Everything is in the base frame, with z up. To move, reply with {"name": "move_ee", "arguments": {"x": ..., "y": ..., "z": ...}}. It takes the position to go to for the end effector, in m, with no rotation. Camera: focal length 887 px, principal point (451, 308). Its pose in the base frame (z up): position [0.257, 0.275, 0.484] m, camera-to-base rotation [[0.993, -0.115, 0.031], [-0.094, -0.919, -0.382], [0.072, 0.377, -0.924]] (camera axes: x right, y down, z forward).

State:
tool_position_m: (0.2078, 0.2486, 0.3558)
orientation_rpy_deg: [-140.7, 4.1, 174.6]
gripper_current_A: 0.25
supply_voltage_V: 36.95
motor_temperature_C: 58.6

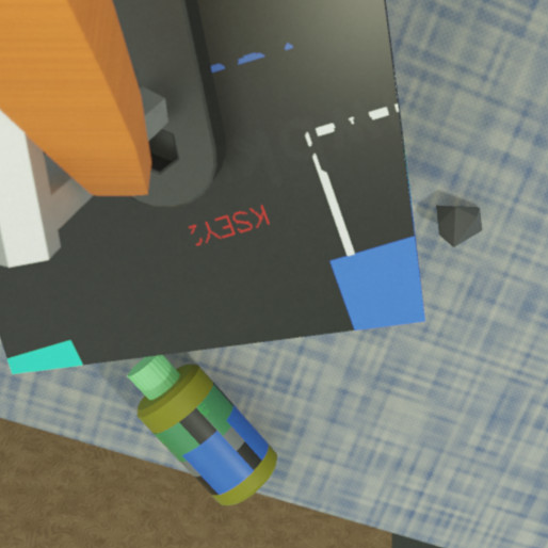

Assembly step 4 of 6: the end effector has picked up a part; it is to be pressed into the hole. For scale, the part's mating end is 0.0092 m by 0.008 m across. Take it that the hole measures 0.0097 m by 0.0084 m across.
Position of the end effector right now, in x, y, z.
(0.2078, 0.2486, 0.3558)
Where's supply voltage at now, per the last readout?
36.95 V
